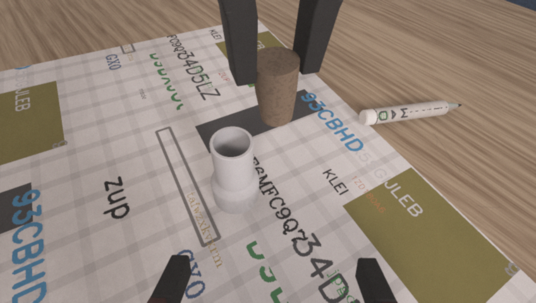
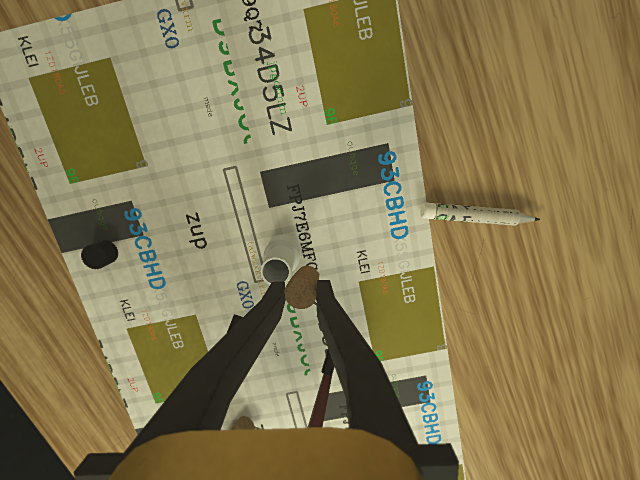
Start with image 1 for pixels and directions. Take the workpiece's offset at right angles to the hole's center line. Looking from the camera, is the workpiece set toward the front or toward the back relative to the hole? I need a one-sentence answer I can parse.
It is set toward the back.

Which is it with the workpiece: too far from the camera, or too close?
Too far from the camera, 8 mm.

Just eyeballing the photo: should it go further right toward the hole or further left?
It should go further left.

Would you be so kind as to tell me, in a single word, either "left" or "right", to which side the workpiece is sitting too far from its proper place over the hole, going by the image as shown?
right

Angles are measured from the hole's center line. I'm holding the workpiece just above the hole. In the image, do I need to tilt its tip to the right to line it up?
No

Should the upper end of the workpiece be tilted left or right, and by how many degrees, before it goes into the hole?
Right, 6 degrees

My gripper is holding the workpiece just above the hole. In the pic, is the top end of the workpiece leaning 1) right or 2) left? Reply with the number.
2
